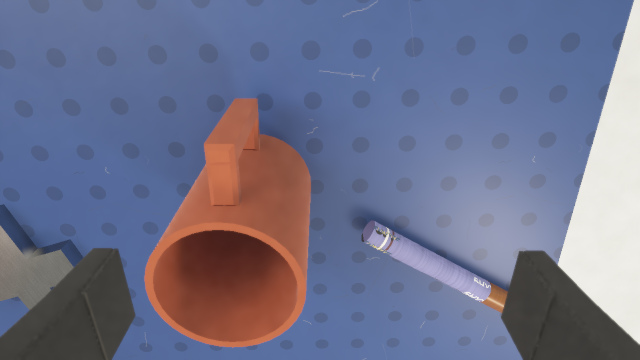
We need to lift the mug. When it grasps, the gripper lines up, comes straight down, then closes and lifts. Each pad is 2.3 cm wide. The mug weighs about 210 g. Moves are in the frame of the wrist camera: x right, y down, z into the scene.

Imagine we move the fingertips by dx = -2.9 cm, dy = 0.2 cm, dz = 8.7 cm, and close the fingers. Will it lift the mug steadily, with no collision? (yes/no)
yes

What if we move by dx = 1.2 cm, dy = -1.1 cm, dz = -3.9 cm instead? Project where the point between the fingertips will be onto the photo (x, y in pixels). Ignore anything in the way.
(386, 276)

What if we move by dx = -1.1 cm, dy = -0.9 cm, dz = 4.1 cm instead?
(288, 230)

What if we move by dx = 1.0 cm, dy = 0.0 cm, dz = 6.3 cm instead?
(343, 246)

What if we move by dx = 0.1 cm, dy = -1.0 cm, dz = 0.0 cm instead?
(323, 246)

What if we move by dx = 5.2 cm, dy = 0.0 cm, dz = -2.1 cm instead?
(557, 309)

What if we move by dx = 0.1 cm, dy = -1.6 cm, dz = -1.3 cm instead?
(324, 230)

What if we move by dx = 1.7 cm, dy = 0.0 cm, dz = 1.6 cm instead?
(375, 271)
